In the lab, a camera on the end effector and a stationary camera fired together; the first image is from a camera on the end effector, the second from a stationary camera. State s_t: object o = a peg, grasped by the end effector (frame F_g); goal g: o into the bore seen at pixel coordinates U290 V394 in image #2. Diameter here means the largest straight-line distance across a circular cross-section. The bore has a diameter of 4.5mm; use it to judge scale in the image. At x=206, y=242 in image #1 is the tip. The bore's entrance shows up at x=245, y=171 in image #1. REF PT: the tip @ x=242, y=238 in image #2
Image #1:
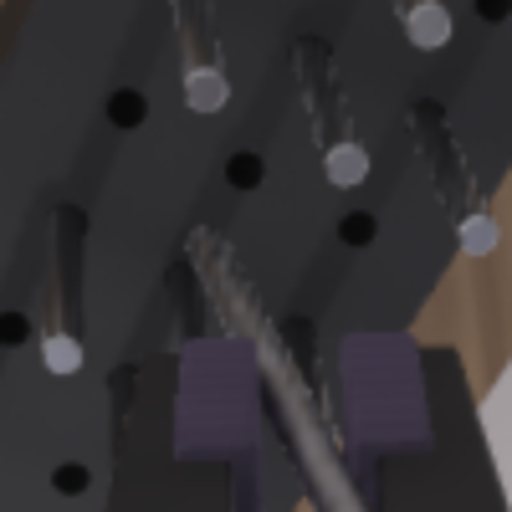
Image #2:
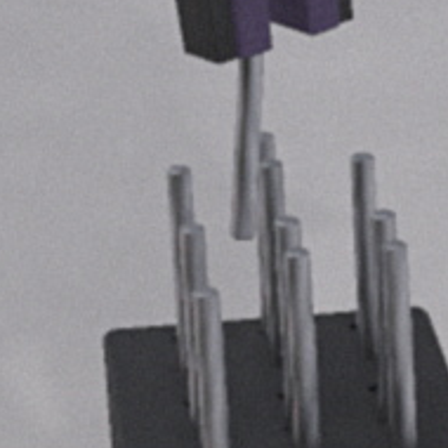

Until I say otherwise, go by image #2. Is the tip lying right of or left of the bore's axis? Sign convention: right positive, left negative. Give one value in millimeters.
-6
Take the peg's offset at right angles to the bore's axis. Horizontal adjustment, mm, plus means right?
6 mm
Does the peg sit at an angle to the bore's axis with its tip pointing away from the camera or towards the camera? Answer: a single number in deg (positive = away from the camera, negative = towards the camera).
-5
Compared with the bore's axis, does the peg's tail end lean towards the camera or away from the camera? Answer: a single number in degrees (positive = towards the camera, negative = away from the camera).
-5
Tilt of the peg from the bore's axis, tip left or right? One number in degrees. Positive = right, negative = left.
-6
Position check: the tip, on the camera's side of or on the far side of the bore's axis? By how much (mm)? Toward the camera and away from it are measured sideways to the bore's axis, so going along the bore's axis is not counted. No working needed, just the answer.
1 mm to the camera's side
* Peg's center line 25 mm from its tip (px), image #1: x=258, y=344
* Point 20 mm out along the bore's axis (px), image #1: x=258, y=237
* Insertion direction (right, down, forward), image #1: [-0.13, -0.53, 0.84]
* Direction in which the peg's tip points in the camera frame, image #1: [-0.27, -0.51, 0.82]
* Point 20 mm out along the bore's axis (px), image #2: x=284, y=279
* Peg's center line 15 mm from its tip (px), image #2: x=246, y=147
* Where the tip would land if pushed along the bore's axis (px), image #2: x=252, y=398
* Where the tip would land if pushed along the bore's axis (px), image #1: x=194, y=149
